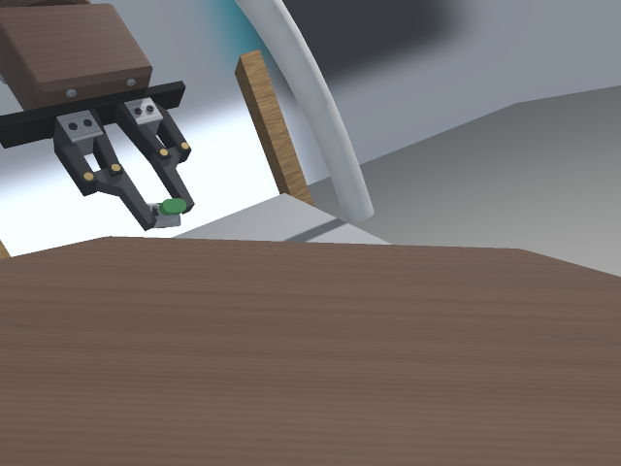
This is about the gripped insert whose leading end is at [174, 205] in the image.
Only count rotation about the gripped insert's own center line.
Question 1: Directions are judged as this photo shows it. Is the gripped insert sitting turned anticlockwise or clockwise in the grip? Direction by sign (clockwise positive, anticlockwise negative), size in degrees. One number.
20.9
